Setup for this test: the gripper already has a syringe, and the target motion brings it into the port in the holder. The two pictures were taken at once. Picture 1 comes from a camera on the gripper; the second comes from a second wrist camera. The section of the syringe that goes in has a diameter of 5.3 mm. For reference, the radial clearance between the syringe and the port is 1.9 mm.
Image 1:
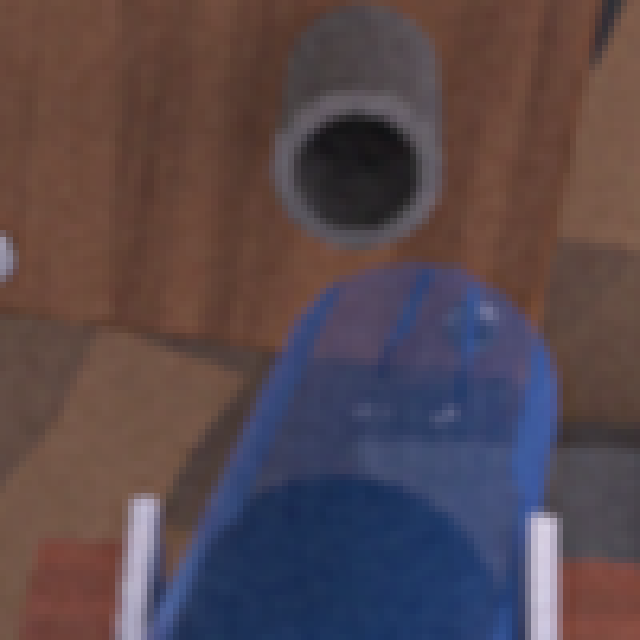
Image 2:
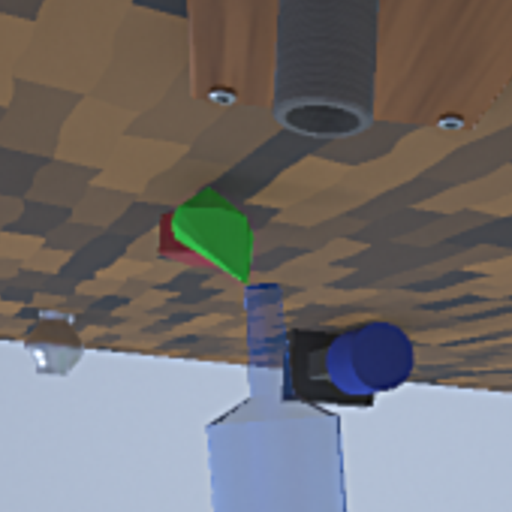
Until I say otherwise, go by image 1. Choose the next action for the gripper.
Tilt the syringe's tail end 7° right and 3° to the far side, pivoting on its leading end. Shift the syringe 6.1 mm left. Then push it straight in.
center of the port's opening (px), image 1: (357, 173)
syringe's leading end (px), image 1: (447, 295)
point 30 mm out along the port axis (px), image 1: (347, 355)
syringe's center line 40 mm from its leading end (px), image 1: (353, 594)
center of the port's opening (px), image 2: (322, 120)
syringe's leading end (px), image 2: (262, 286)
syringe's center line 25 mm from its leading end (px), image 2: (279, 493)
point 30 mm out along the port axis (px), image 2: (310, 367)
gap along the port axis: 20.6 mm
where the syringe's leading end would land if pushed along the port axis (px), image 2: (271, 116)
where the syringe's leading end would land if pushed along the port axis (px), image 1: (443, 177)
